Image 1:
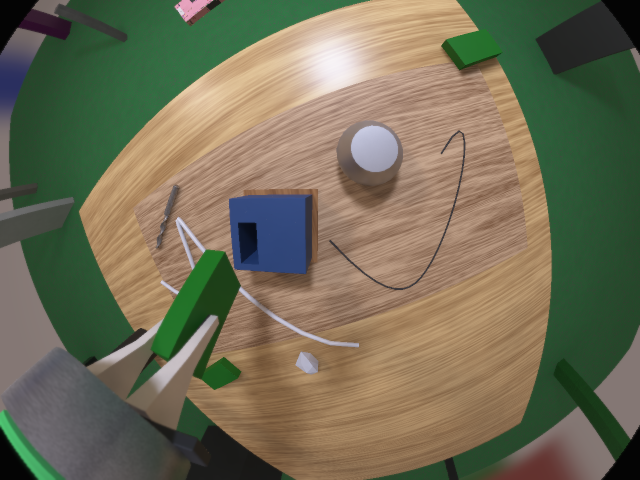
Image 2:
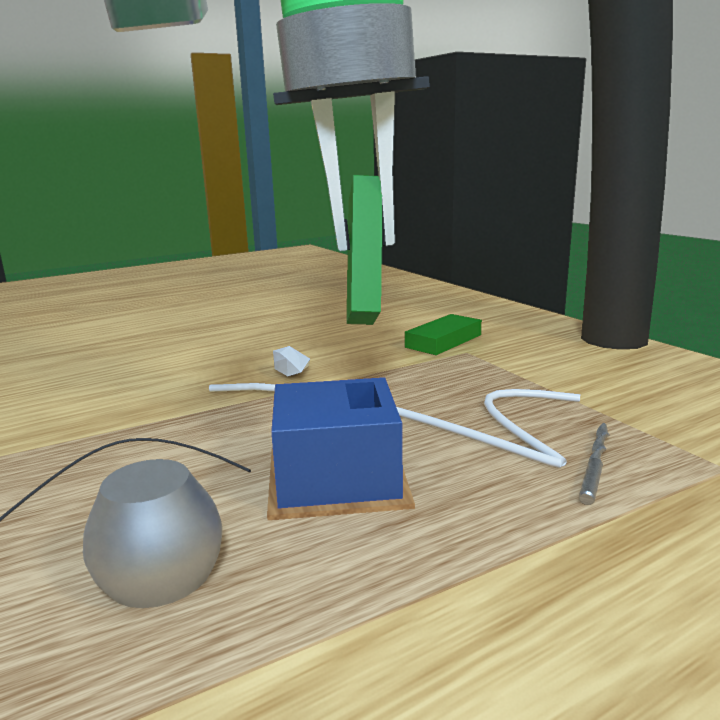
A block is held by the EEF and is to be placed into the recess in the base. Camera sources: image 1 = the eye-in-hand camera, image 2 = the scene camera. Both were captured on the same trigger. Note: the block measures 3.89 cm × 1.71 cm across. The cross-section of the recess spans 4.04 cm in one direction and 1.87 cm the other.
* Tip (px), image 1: [224, 268]
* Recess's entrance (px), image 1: [248, 243]
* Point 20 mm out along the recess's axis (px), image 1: [239, 250]
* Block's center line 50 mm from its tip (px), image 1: [195, 323]
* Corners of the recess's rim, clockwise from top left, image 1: [237, 222], [256, 222], [259, 264], [241, 263]
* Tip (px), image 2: [362, 318]
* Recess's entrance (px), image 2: [362, 394]
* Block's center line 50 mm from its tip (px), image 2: [363, 238]
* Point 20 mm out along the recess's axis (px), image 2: [361, 364]
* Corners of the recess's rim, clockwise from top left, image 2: [345, 383], [373, 381], [381, 407], [350, 409]
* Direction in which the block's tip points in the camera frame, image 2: [-0.01, 0.99, -0.14]
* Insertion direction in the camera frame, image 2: [0.03, 0.94, 0.34]
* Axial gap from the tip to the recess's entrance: 0.047 m
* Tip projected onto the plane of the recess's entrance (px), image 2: [364, 390]
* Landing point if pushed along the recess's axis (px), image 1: [246, 250]

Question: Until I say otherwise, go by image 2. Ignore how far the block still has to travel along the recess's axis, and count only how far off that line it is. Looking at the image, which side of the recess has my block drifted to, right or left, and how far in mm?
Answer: Right, 1 mm

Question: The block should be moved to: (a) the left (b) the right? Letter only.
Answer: a

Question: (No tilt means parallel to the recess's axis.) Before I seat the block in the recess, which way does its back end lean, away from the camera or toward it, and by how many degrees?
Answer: Away from the camera, by 28 degrees.

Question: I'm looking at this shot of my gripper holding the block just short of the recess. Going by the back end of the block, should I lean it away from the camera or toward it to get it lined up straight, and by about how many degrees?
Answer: Toward the camera, 28°

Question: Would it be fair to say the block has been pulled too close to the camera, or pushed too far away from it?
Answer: pushed

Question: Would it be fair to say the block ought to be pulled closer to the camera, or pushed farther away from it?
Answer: pulled

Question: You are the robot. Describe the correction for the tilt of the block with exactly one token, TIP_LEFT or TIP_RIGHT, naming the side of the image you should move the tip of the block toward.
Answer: TIP_RIGHT

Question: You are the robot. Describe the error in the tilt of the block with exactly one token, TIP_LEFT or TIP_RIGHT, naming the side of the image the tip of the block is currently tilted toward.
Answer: TIP_LEFT

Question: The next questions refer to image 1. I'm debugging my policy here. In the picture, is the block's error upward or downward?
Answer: Downward
